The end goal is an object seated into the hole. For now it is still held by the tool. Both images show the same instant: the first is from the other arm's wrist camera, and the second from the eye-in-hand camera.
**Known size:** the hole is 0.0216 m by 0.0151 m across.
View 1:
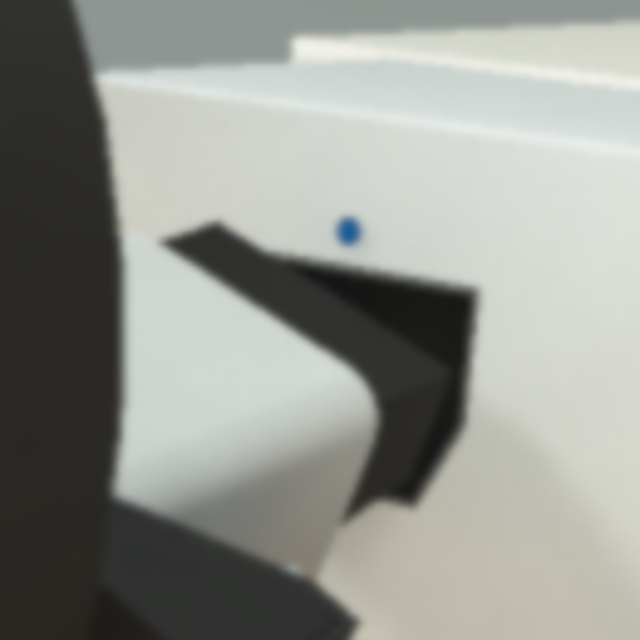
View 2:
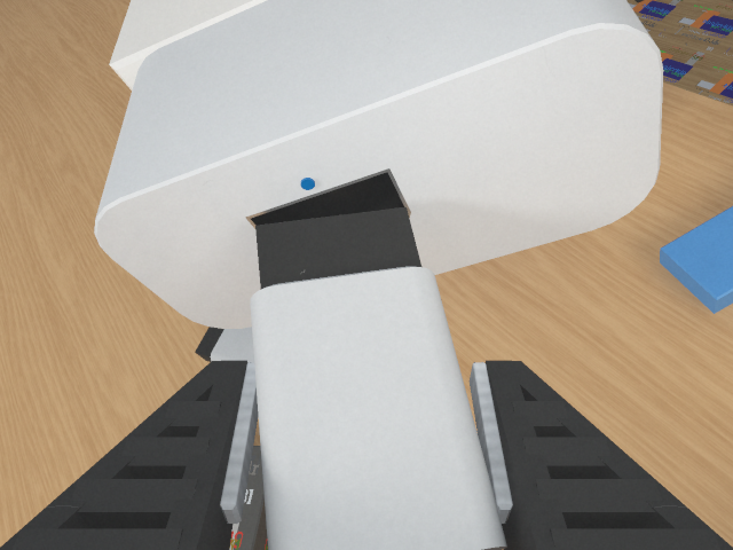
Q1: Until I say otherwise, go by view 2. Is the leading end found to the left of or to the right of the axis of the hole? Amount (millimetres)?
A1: Left, 0.8 mm
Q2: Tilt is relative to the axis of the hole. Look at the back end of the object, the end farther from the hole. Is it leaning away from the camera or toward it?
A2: Away
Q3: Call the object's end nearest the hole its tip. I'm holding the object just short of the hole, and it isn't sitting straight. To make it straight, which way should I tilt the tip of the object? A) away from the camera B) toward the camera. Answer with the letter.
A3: A
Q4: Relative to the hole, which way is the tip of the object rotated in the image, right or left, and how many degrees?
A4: Left, 6 degrees
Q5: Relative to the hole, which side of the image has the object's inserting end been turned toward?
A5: Left
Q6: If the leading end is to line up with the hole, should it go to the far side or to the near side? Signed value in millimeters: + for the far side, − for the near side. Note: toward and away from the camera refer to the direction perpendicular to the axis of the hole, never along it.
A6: -0.6
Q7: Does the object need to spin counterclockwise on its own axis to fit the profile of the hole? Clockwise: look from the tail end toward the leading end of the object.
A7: Yes
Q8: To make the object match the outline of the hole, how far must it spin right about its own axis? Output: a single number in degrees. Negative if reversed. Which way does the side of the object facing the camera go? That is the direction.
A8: -22
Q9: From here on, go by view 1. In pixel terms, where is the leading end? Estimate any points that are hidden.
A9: [301, 383]
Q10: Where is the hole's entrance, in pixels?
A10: [336, 377]
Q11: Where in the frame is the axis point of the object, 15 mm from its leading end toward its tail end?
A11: [174, 435]
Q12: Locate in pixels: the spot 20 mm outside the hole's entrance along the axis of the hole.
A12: [156, 408]
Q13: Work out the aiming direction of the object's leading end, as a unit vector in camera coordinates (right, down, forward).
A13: [0.65, -0.35, 0.67]
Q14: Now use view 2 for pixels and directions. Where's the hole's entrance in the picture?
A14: [337, 227]
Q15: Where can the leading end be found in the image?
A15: [333, 244]
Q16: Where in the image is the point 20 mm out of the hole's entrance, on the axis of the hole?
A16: [343, 341]
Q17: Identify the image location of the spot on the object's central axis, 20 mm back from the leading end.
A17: [354, 368]
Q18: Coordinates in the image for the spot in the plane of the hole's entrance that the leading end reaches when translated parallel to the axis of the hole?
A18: [332, 230]
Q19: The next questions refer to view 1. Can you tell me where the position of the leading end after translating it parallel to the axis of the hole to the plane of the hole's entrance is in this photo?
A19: [325, 379]
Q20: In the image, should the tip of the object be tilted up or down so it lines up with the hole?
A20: down
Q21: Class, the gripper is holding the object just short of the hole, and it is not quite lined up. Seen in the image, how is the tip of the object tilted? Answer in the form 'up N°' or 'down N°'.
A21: up 8°
